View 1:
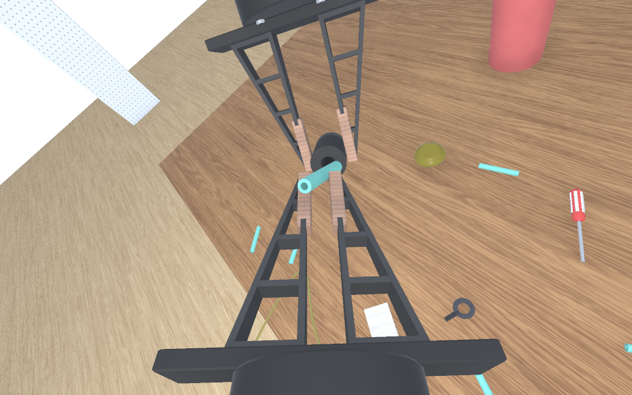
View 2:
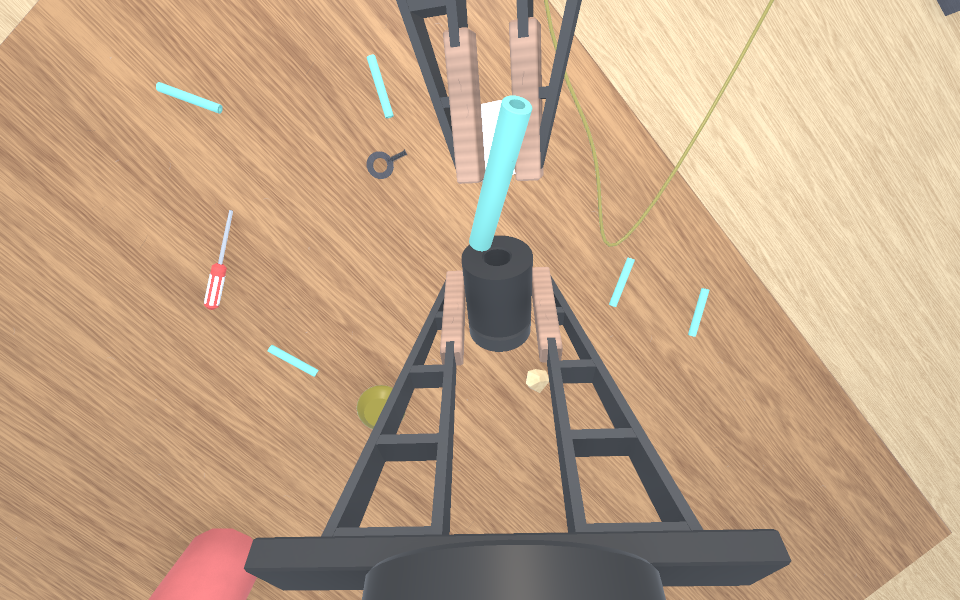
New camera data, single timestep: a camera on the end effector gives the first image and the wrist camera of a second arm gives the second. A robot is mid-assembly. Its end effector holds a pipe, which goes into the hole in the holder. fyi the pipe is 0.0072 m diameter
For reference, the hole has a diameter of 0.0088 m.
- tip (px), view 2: (480, 242)
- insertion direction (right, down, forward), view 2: [0.06, 0.72, 0.69]
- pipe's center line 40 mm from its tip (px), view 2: (509, 132)
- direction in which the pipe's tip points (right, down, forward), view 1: [0.38, -0.29, 0.88]
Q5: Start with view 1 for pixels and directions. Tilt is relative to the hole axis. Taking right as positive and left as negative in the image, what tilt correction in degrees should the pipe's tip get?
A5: -17.2°
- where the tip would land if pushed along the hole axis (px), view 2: (481, 254)
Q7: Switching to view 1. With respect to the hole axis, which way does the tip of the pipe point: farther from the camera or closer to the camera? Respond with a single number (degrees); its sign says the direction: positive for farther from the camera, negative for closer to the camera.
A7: 6.0
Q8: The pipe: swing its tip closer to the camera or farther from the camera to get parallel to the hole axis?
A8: closer
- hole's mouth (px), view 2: (497, 256)
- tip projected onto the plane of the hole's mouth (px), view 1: (336, 164)
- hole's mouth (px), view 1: (328, 163)
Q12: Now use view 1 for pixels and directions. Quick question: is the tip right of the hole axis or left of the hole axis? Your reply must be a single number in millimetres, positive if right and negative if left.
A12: 5
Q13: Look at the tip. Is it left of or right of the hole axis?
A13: right
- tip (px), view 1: (336, 166)
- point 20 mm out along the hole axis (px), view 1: (325, 175)
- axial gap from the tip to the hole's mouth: 5 mm
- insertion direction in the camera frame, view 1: [0.11, -0.45, 0.89]
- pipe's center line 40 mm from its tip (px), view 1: (310, 182)
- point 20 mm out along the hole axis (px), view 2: (494, 201)
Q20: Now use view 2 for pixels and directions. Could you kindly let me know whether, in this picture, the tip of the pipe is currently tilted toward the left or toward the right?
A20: The tip is tilted toward the left.
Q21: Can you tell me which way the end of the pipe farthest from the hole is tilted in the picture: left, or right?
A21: Right
